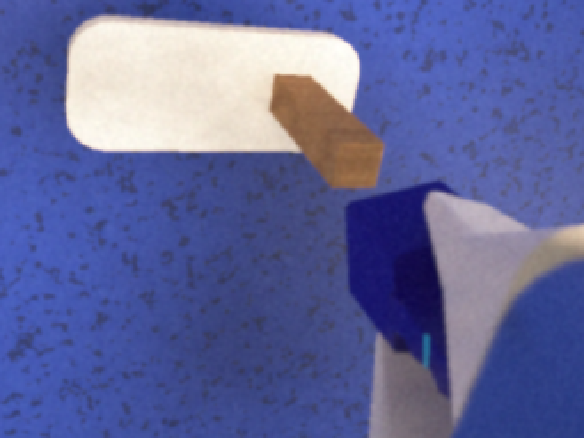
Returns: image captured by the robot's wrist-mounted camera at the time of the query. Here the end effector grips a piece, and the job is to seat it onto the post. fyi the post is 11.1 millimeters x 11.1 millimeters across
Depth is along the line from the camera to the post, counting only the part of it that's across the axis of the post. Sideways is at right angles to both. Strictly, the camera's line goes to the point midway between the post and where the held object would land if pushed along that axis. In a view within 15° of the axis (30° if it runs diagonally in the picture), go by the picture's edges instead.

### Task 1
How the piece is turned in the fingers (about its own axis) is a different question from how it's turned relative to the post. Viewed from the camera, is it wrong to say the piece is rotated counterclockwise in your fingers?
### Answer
No
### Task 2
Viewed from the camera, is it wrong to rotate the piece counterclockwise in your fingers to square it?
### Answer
Yes
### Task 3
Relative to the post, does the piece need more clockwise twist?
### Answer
Yes.
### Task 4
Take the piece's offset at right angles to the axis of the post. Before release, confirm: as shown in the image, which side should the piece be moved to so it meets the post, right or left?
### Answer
Right
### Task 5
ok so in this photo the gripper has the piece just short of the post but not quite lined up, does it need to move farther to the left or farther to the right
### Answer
farther to the right
